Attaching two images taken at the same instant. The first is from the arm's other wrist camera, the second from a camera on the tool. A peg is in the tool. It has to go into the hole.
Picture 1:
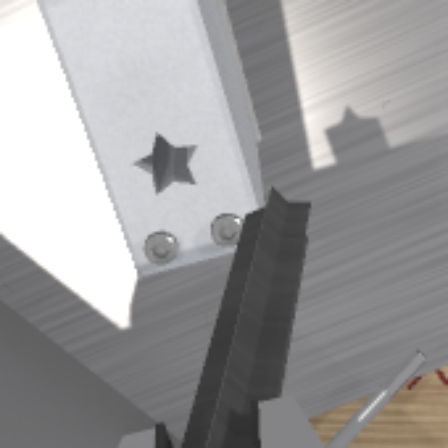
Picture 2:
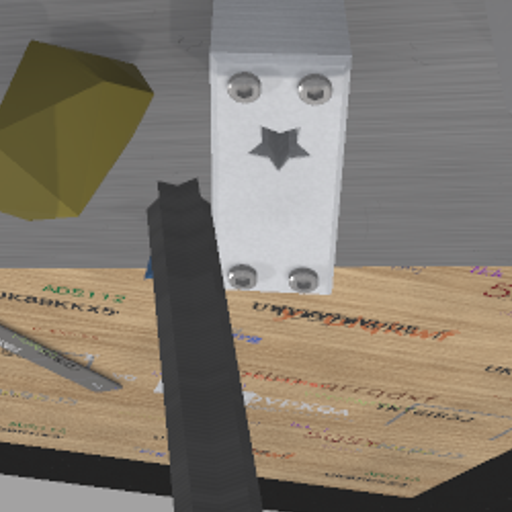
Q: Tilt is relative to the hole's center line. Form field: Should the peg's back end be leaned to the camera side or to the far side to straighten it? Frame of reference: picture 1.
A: The back end should be leaned 2° to the camera side.
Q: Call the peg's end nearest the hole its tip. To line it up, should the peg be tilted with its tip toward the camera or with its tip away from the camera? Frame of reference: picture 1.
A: Tilt it 2° with its tip away from the camera.
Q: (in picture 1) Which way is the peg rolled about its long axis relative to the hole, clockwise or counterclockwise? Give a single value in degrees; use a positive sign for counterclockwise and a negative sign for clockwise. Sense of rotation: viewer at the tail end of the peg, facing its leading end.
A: 0
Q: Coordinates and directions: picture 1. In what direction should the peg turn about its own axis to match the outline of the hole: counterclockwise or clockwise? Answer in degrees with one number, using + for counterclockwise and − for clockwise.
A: 0
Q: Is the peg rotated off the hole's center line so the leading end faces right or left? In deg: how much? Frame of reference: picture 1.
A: 10° right
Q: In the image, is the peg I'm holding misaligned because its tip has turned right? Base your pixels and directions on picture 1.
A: Yes
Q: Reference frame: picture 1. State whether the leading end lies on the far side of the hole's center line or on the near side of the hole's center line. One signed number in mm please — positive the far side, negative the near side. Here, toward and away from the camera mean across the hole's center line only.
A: 1.5
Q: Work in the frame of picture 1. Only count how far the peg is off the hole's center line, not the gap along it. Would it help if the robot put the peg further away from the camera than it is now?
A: No
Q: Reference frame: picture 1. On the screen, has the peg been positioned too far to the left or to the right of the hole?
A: It has been positioned too far to the right.
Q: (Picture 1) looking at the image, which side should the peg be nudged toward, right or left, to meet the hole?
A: left
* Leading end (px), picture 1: (281, 217)
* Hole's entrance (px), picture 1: (167, 165)
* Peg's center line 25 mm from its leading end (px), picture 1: (260, 310)
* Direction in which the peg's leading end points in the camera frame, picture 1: [0.15, -0.55, 0.82]
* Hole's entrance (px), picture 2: (279, 147)
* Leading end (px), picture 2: (178, 197)
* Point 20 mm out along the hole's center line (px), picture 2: (282, 240)
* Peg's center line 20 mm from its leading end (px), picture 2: (193, 311)
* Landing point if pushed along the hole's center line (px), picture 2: (185, 120)
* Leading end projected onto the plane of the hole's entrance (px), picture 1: (274, 168)
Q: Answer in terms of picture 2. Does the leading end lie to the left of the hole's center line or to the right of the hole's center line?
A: Left
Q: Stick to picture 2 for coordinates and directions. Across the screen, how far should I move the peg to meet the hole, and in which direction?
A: 15.6 mm to the right
